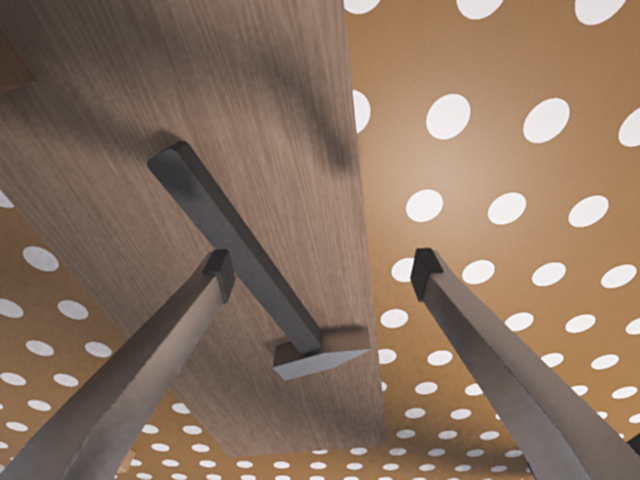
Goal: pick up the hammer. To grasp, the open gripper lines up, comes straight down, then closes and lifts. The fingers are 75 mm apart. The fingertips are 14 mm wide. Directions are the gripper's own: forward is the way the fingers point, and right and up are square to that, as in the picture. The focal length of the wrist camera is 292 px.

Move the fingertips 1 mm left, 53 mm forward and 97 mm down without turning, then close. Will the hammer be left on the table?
No.

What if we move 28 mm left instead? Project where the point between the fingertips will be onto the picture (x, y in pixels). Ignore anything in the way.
[254, 264]

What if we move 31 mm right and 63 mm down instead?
[379, 355]
